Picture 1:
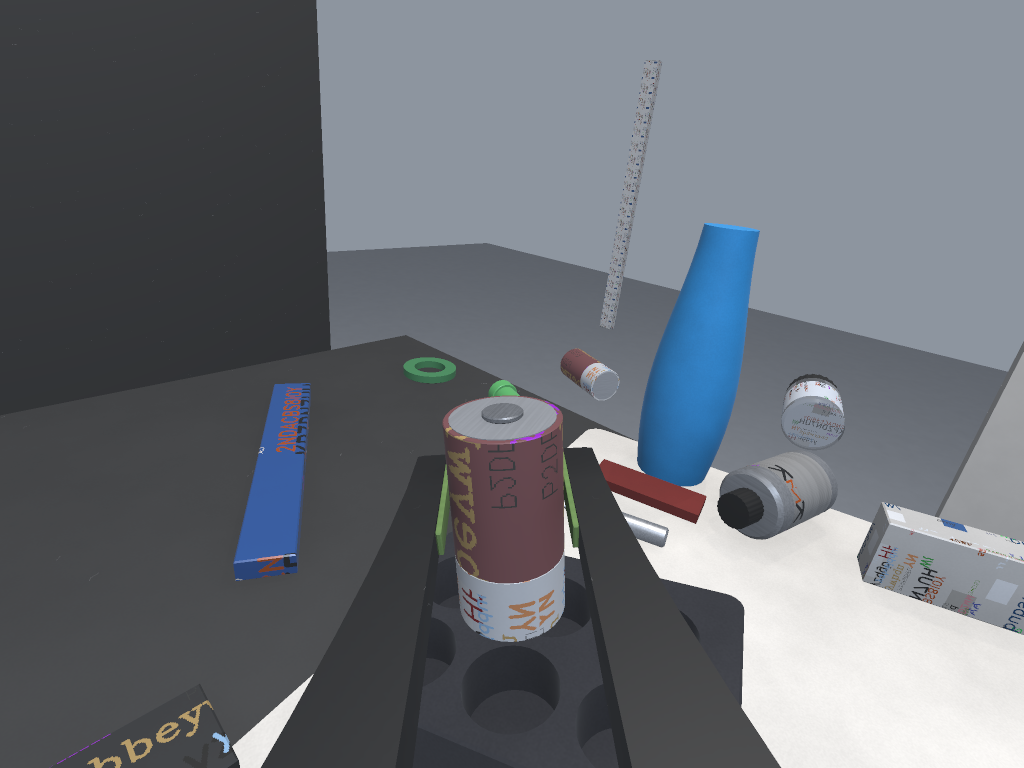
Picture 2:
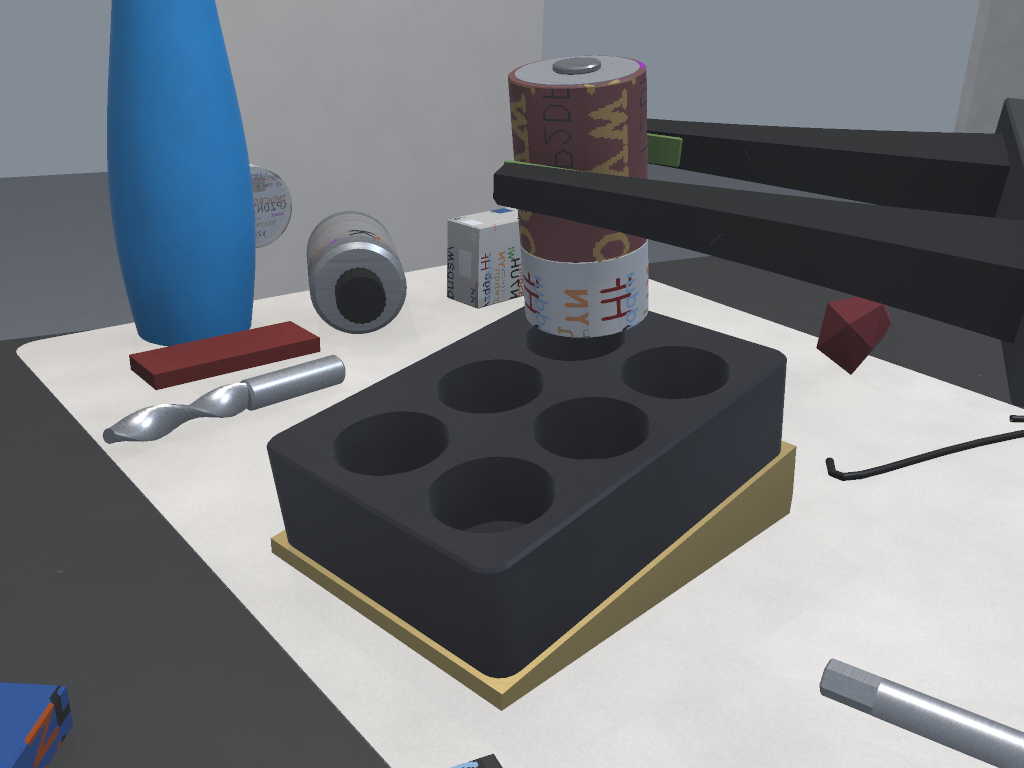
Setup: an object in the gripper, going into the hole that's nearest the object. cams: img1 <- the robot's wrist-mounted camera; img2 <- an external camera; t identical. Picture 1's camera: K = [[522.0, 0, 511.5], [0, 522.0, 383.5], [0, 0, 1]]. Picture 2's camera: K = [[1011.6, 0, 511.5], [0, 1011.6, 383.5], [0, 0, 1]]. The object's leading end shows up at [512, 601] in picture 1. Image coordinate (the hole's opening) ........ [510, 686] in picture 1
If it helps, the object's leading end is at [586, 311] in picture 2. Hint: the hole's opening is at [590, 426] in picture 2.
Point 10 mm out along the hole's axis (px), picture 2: [589, 388]
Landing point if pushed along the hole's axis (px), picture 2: [591, 422]
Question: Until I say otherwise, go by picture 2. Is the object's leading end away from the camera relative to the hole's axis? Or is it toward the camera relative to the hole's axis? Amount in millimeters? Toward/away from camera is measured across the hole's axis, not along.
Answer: Away, 1.7 mm
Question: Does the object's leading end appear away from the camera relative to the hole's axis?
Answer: Yes
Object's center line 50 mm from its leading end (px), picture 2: [576, 69]
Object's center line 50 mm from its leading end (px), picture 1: [502, 415]
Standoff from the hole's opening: 27.8 mm
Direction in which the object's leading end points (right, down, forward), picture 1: [0.04, 0.94, 0.34]
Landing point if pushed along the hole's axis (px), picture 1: [517, 684]
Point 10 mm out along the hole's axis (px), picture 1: [509, 657]
